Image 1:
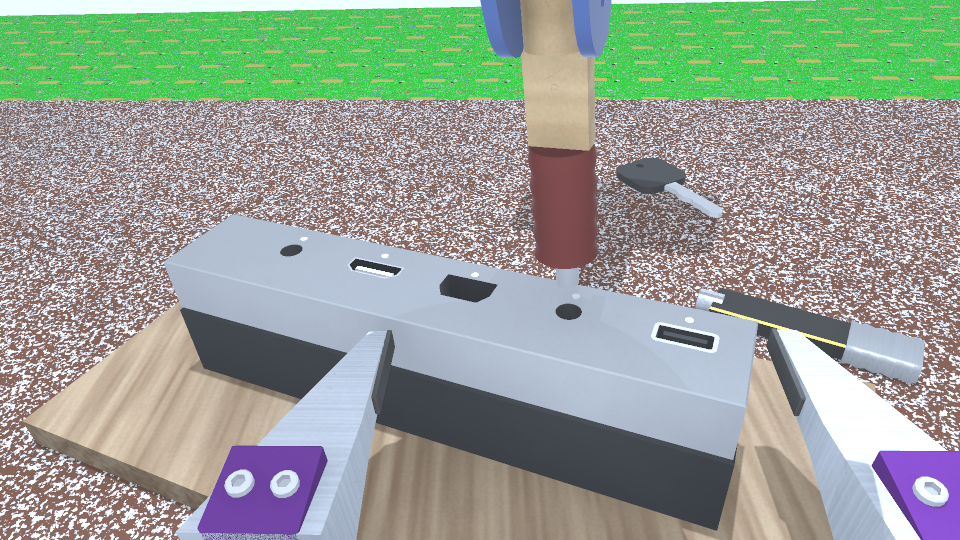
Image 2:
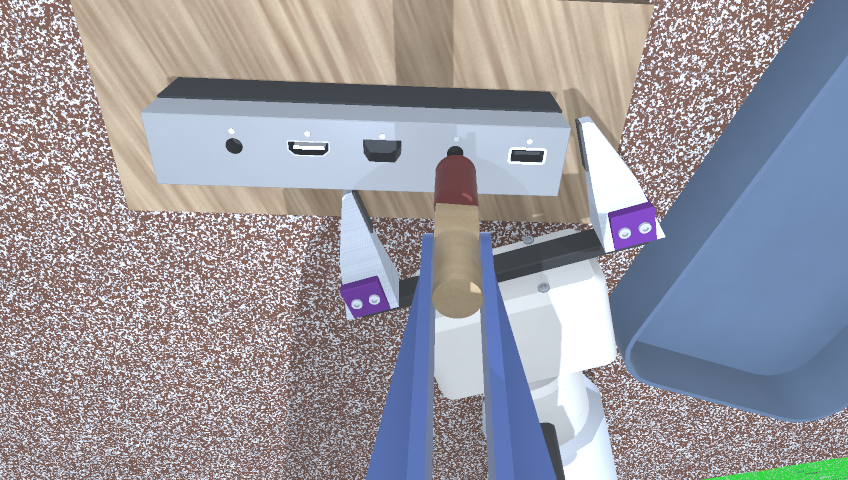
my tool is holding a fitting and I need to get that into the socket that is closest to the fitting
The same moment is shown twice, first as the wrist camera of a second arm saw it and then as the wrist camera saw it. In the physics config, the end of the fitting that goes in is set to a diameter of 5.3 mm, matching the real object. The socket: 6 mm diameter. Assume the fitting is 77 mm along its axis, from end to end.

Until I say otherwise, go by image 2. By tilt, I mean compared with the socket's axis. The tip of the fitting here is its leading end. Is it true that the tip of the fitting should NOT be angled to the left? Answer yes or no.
no
